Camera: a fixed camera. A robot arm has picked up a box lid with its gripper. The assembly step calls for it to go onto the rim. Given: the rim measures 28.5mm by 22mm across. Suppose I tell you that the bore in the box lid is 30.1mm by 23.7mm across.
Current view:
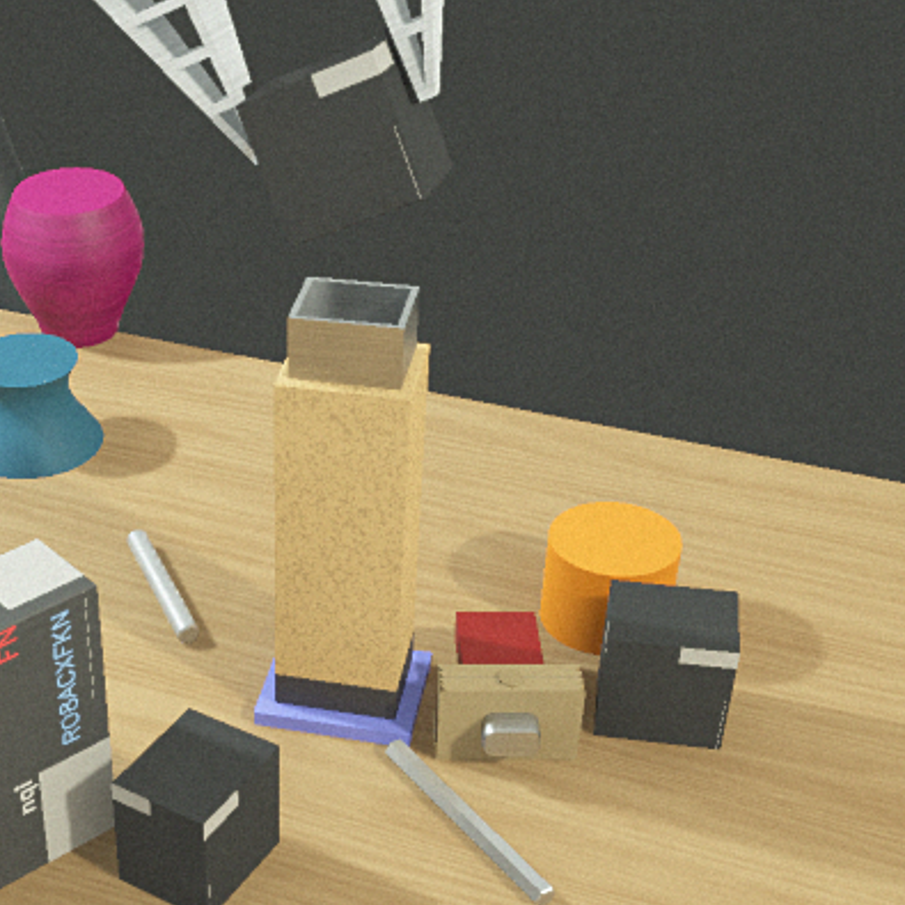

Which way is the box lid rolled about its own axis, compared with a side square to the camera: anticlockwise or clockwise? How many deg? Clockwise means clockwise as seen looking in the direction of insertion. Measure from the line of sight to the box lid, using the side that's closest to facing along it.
Clockwise, 19.1°

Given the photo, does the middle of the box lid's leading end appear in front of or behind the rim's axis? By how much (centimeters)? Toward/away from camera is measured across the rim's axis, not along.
In front, 0.48 cm

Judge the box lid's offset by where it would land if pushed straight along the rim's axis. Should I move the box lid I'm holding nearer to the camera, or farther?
I should move it farther.

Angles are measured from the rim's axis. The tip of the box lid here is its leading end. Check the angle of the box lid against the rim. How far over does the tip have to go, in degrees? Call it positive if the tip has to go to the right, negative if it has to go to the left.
-22.3°

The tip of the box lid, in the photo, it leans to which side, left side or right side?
right

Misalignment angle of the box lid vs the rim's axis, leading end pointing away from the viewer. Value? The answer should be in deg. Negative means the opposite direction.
-15.0

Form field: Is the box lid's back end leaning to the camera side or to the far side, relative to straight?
The back end leans 15.0° to the far side.
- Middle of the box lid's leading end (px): [372, 207]
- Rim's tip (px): [354, 302]
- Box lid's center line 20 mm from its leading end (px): [341, 125]
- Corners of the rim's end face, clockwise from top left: [307, 276], [419, 286], [403, 328], [287, 317]
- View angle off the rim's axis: 62.5°
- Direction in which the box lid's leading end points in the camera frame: [0.39, 0.86, 0.33]
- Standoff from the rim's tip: 2.70 cm
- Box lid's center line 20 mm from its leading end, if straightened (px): [375, 124]
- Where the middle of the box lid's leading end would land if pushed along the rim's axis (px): [369, 311]
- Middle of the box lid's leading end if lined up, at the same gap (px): [357, 198]
